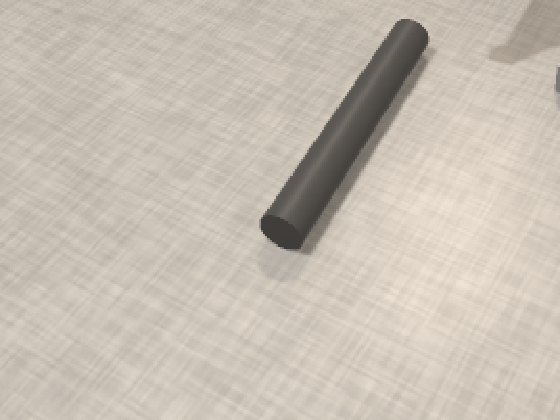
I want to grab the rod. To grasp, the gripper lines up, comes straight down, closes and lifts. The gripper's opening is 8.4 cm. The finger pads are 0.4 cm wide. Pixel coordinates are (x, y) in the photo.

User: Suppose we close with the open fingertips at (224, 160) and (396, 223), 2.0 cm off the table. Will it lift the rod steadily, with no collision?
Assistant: No.
